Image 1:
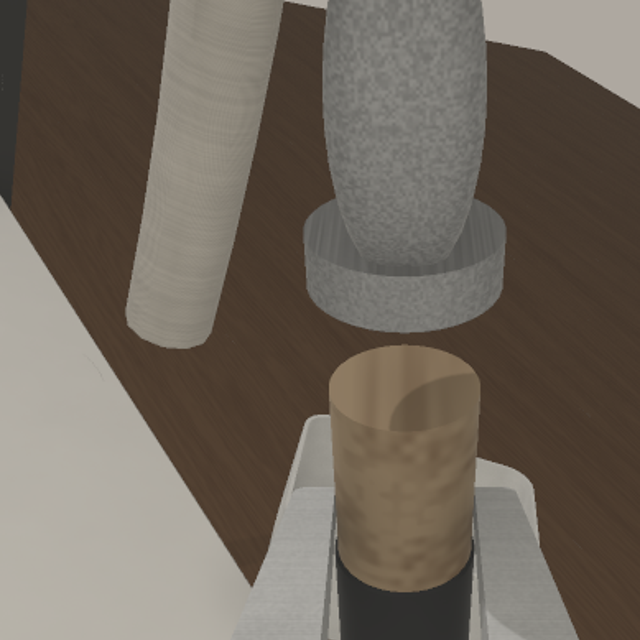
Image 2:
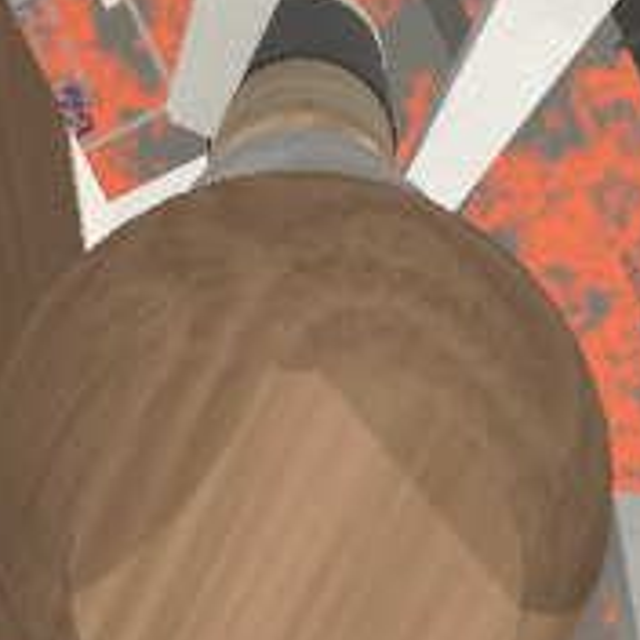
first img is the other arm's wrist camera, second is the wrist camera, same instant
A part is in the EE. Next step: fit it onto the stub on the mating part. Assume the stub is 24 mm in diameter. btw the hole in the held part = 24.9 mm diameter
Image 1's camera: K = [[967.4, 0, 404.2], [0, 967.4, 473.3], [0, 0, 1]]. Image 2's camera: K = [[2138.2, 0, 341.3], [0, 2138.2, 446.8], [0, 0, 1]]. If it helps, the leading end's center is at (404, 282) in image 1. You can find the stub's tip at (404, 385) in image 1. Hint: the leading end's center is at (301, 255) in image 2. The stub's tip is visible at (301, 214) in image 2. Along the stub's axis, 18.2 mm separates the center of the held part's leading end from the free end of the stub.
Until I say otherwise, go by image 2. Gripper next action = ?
It's lined up and straight, so guide it straight on.
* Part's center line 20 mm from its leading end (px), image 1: (404, 147)
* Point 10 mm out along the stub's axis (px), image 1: (404, 331)
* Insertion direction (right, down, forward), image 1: [0.00, 0.77, 0.64]
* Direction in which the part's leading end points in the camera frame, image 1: [0.00, 0.77, 0.64]
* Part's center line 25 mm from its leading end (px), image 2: (300, 324)
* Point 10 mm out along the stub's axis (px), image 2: (301, 236)
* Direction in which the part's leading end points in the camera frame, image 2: [-0.01, -0.35, 0.94]
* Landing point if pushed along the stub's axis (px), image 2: (301, 214)
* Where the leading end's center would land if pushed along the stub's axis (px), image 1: (404, 385)
